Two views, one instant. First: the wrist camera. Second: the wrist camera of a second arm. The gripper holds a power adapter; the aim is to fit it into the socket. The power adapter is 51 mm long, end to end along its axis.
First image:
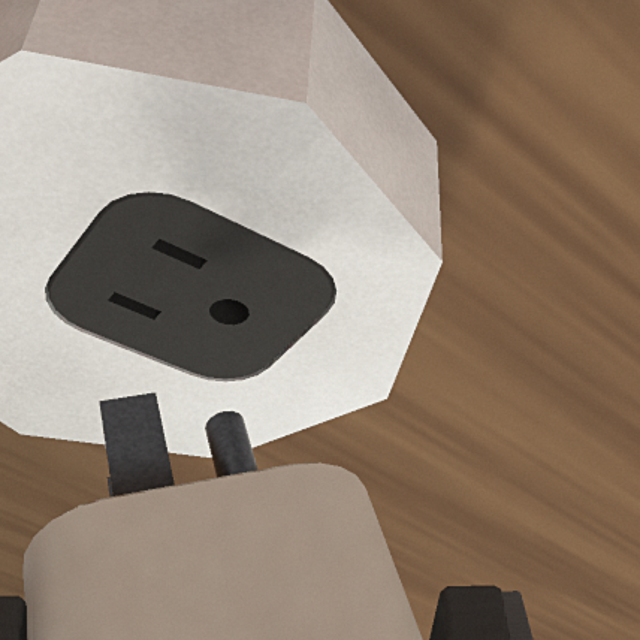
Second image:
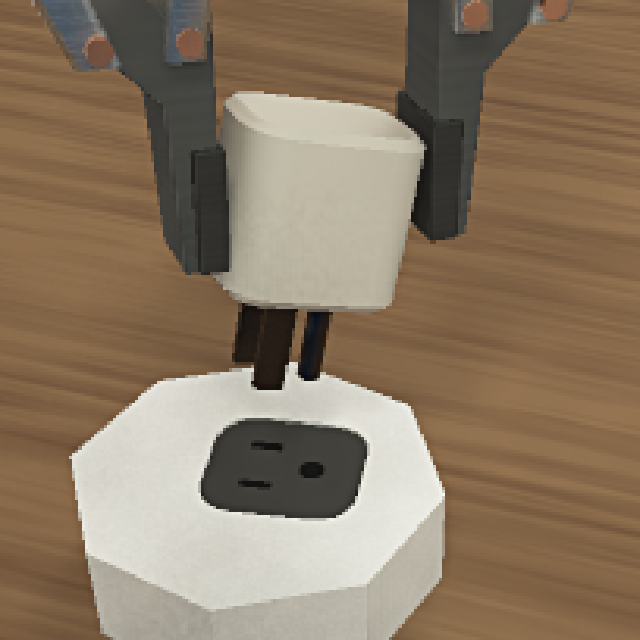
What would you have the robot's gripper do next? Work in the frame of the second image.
Swing the power adapter's back end 13 deg to the left and 14 deg toward the viewer, pivoting on its tip. Twist it 30 deg clockwise, as seen from its back end. Move the power adapter 1.6 mm toward the viewer. Then guide it straight in.
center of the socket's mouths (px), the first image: (191, 295)
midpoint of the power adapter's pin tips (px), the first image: (174, 430)
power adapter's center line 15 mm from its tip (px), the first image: (195, 528)
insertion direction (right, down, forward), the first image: [-0.01, -0.72, 0.69]
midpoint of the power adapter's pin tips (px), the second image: (280, 376)
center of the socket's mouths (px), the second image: (284, 467)
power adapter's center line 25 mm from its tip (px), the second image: (302, 255)
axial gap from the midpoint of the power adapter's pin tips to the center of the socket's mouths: 22.3 mm
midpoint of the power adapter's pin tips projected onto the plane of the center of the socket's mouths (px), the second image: (286, 462)
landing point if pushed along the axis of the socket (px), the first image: (197, 289)
